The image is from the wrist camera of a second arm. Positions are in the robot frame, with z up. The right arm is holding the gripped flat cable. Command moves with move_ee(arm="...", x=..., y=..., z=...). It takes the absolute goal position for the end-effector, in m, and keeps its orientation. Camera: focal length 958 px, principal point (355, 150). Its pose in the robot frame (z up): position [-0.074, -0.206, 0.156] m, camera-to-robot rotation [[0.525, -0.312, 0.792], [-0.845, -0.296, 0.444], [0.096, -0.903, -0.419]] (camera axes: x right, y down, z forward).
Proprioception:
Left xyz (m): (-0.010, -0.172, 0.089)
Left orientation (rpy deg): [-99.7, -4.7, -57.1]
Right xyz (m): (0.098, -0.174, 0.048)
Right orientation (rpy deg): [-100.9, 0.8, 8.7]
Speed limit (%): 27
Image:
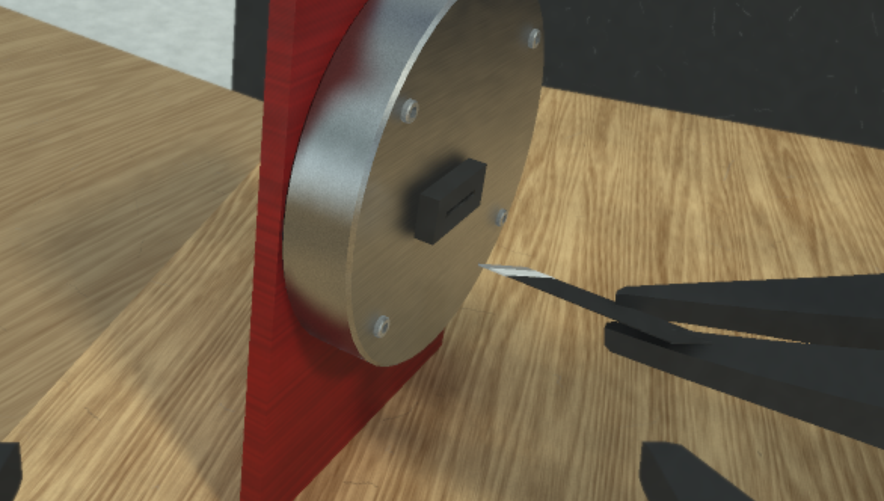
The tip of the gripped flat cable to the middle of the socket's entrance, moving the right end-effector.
move_ee(arm="right", x=0.100, y=-0.160, z=0.059)

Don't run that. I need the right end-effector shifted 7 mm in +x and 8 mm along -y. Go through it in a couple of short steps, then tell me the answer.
Now at (0.098, -0.174, 0.048)
Move by (0.007, -0.008, 0.000)
x: 0.098 + 0.007 = 0.105
y: -0.174 - 0.008 = -0.182
z: 0.048 + 0.000 = 0.048
Answer: move_ee(arm="right", x=0.105, y=-0.182, z=0.048)

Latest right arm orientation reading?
[-100.9, 0.8, 8.7]
